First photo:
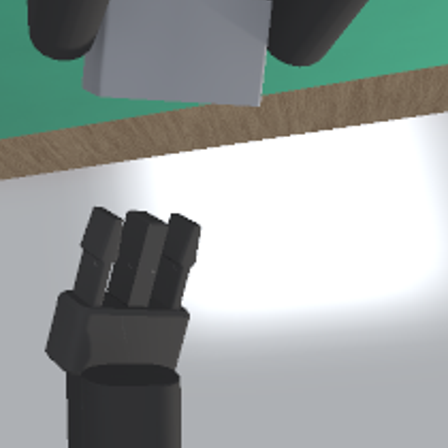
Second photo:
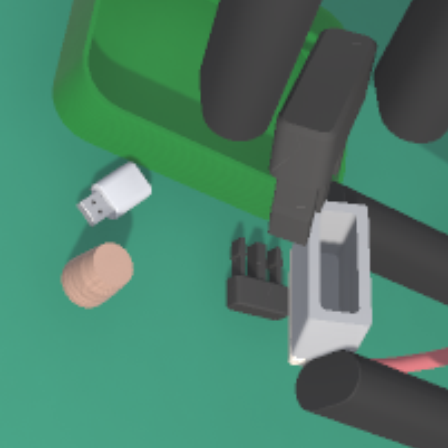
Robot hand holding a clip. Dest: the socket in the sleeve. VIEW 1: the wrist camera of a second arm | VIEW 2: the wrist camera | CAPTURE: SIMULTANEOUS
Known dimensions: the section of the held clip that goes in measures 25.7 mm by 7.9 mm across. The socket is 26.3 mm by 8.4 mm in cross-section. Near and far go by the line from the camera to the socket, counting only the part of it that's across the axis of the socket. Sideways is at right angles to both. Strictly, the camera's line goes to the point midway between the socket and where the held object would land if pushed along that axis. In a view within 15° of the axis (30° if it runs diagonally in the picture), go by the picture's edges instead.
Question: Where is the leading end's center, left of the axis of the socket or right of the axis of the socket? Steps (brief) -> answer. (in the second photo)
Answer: Leading end at (304, 199), socket at (339, 260)
Gap along the axis ≈ 26.9 mm
Pushed straight in, it lands at (281, 264)
Its miss has a component of 51.8 px left
Scale that way ≈ 4.59 px/mm
Offset = 51.8 / 4.59 = 11.3 mm
Answer: left
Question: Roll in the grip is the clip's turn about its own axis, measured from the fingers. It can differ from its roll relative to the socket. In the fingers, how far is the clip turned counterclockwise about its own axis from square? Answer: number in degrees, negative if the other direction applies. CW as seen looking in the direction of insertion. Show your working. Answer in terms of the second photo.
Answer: Across its leading end, its midline runs from (285, 193) to (323, 206)
Square in the fingers, that would run from (285, 200) to (324, 199)
So it's rolled about 28° clockwise
Answer: -28
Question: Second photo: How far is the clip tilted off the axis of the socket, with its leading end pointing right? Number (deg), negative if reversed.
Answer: 6
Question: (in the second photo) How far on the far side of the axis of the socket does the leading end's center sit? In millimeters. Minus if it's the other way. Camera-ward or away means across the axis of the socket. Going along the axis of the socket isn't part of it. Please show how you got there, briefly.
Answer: The second photo: leading end at (304, 199), socket at (339, 260)
The first photo: leading end at (148, 216), socket at (168, 97)
Let g be the gap along the axis, d the offset away from the second photo's camera, and s the offset to the right in the second photo
s ≈ -11.3 mm
In the second photo it looks 8.6 mm out along the axis: 0.54 g + 0.84 d + 0.03 s = 8.6
In the first photo it looks 25.4 mm out along the axis: 0.99 g + 0.06 d + 0.08 s = 25.4
Solving: g = 27.0 mm, d = -6.7 mm
Answer: -6.7
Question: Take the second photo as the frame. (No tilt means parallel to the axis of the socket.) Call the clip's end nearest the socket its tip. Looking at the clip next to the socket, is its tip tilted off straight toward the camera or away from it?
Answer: Its tip is tilted off toward the camera.
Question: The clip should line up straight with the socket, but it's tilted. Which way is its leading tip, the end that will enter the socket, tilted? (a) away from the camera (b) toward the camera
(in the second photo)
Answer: b
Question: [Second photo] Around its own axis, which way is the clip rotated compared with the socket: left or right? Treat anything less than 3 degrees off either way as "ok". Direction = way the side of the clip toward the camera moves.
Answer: left
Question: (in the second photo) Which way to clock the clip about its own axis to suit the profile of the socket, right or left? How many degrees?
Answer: right, 19 degrees
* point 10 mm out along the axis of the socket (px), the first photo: (163, 147)
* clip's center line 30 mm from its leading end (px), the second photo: (325, 93)
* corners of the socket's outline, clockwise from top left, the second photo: (319, 209), (356, 213), (359, 314), (320, 309)
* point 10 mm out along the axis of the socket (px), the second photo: (349, 237)
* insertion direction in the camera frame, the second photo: [0.05, 0.56, 0.83]
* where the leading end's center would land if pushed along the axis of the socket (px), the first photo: (161, 89)
